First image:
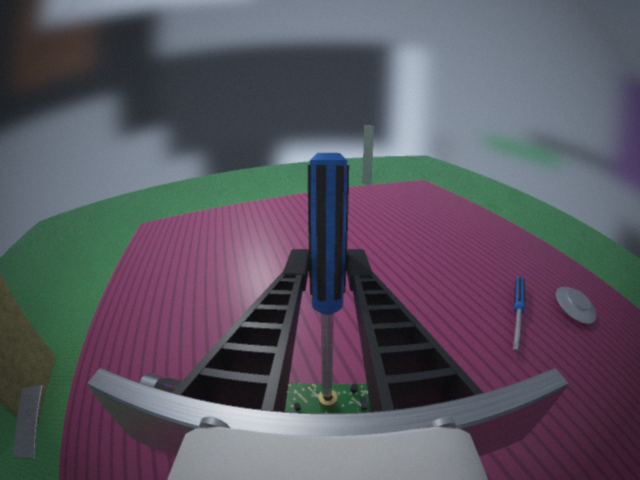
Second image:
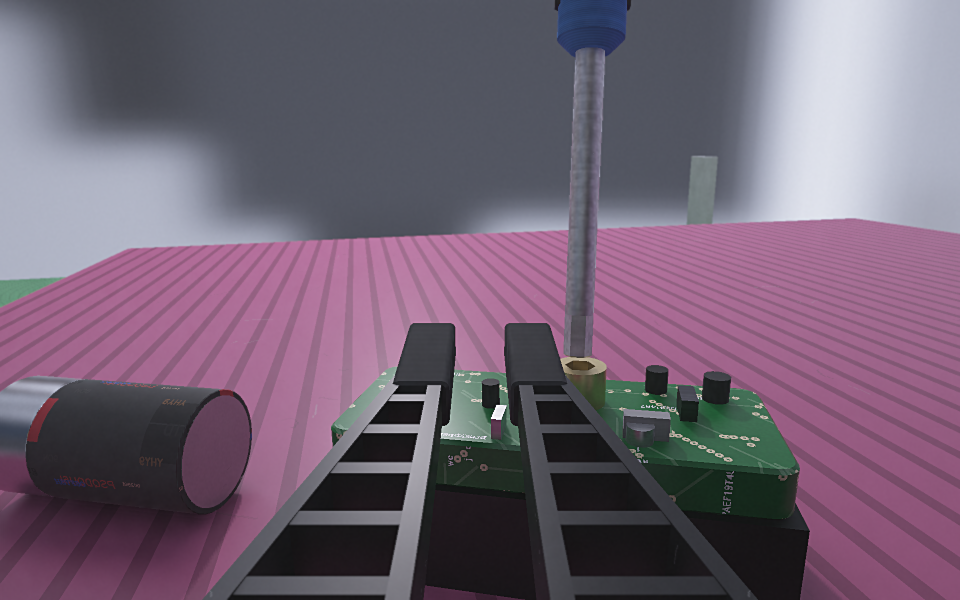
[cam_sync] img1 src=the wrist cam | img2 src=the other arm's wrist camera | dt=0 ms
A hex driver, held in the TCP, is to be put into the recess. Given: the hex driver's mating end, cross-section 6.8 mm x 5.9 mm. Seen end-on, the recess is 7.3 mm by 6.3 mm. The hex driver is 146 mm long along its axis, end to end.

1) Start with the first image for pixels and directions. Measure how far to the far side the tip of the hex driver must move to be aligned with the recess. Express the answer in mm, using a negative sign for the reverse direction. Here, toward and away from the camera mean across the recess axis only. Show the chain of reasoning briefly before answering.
The first image: tip at (326, 394), recess at (327, 396)
The second image: tip at (577, 356), recess at (580, 365)
Let g be the gap along the axis, d the offset away from the first image's camera, and s the offset to the right in the first image
s ≈ -0.7 mm
In the first image it looks 2.0 mm out along the axis: 0.42 g + 0.91 d = 2.0
In the second image it looks 2.2 mm out along the axis: 0.94 g + 0.35 d - 0.01 s = 2.2
Solving: g = 1.8 mm, d = 1.4 mm
=> -1.4

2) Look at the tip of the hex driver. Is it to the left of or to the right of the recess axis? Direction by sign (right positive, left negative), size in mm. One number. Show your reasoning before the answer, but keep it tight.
Tip at (326, 394), recess at (327, 396)
Gap along the axis ≈ 1.8 mm
Pushed straight in, it lands at (326, 395)
Its miss has a component of 1.1 px left
Scale that way ≈ 1.5 px/mm
Offset = 1.1 / 1.5 = 0.7 mm
=> -0.7

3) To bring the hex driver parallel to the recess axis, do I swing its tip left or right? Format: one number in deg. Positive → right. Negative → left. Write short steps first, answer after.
Tip at (326, 394)
50 mm back along its center line: (327, 340)
If it were straight, that would be at (326, 353)
The difference has a component of 0.7 px right
At about 1.89 px/mm, that's 0.7 / 1.89 = 0.4 mm
Its tail end leans asin(0.4 / 50) = 0° that way
=> 0

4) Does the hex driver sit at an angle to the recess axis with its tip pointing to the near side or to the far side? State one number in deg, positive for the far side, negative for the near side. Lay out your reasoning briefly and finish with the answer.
Tip at (326, 394)
50 mm back along its center line: (327, 340)
If it were straight, that would be at (326, 353)
The difference has a component of 14.2 px to the far side
At about 1.48 px/mm, that's 14.2 / 1.48 = 9.6 mm
Its tail end leans asin(9.6 / 50) = 11° that way, so its tip points to the near side
=> -11

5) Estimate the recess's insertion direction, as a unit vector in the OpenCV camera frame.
[0.00, 0.87, 0.49]

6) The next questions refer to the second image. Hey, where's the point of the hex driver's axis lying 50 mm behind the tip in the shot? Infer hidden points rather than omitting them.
(586, 144)

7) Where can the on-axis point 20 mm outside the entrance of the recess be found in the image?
(582, 283)

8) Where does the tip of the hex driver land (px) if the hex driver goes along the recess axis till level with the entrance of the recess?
(577, 363)

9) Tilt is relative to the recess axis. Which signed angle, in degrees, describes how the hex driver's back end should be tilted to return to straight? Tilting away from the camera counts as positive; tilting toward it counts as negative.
-11°

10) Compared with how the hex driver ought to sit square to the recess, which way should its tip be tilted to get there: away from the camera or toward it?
Away from the camera
